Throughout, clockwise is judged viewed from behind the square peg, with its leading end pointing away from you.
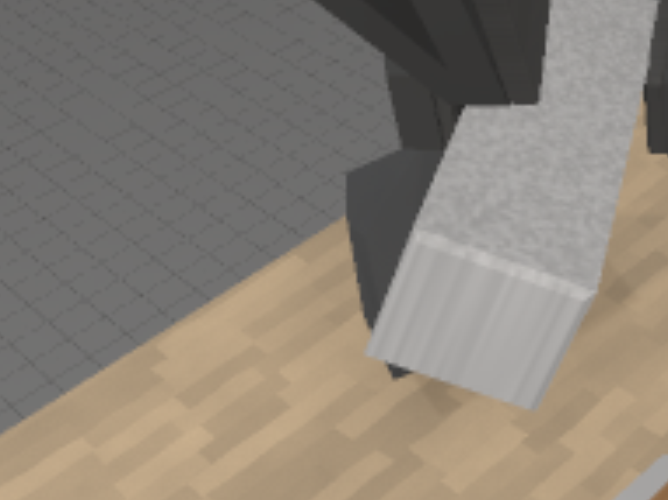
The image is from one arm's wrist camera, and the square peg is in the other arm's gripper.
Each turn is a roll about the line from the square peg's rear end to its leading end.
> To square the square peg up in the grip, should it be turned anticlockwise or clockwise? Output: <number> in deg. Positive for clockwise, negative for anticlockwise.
24.0
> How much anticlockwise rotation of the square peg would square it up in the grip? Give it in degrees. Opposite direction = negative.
-24.0
